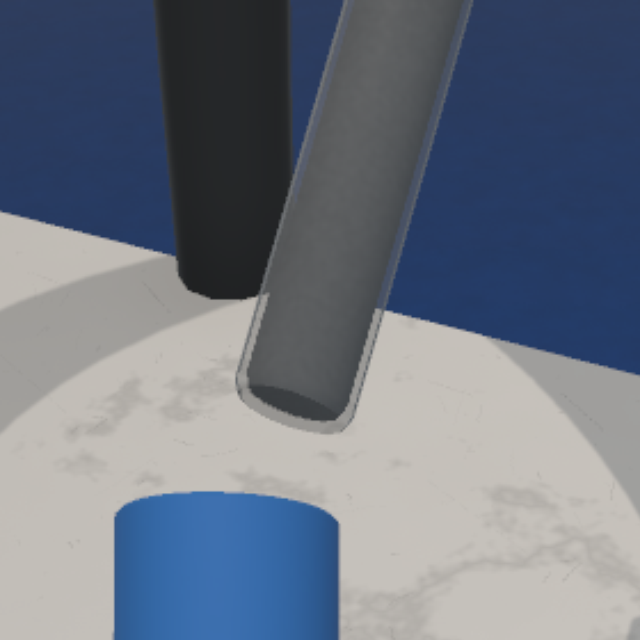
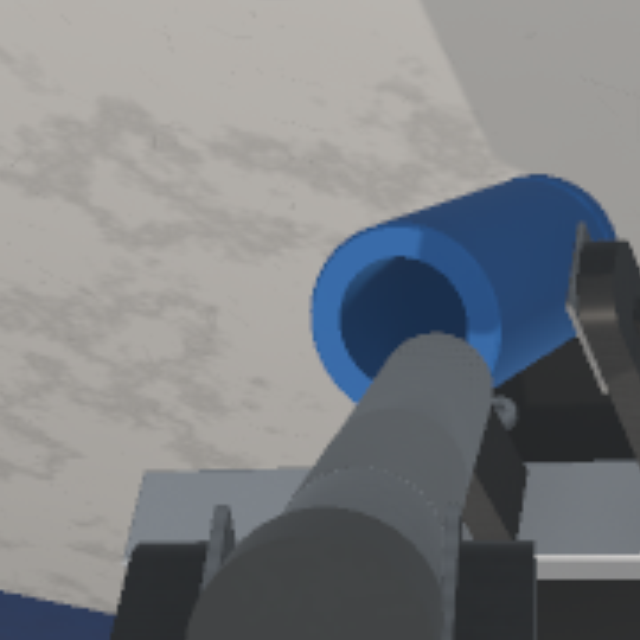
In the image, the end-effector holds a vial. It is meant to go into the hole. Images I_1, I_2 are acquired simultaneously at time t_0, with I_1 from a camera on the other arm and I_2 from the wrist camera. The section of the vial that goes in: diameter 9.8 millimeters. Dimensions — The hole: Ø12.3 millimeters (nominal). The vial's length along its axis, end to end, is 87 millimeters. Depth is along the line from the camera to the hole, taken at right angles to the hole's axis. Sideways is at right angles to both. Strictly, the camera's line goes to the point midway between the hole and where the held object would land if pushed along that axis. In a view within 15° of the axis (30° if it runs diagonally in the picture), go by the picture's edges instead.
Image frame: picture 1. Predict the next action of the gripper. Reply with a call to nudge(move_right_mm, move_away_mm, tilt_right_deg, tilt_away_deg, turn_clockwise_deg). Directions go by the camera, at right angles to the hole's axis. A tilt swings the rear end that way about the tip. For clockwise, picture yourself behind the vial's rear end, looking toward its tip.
nudge(-5.0, 4.9, -15, 0, 0)
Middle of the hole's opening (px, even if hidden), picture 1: (228, 518)
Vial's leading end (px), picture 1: (291, 410)
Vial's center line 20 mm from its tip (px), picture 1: (359, 173)
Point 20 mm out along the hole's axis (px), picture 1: (230, 276)
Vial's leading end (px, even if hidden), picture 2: (437, 387)
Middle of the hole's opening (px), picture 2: (403, 324)
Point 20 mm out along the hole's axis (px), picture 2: (320, 364)
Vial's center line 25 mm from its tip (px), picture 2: (415, 436)
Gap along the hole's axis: 7.6 mm
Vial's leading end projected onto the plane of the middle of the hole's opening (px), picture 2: (465, 371)
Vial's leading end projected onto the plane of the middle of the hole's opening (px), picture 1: (290, 506)
